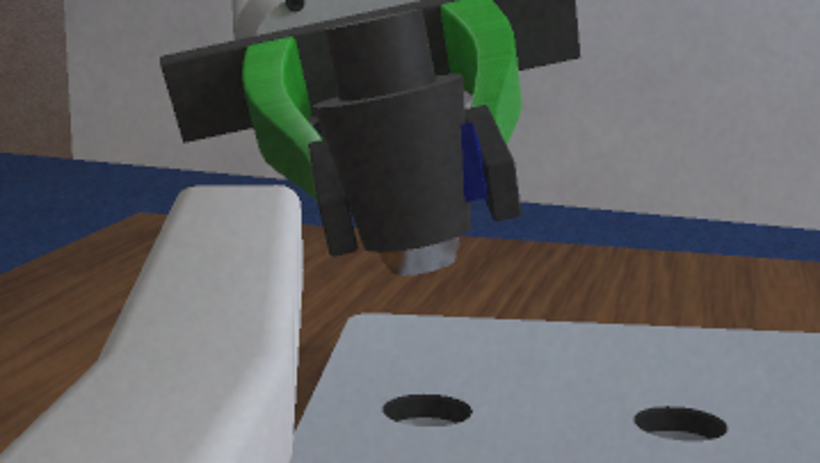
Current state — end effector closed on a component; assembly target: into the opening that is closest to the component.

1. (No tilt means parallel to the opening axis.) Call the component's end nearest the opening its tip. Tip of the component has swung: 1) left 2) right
2
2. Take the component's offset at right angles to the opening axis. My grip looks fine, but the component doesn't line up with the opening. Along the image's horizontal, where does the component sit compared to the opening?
To the left of it.
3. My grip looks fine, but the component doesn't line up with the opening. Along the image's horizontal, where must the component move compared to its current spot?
To the right of it.
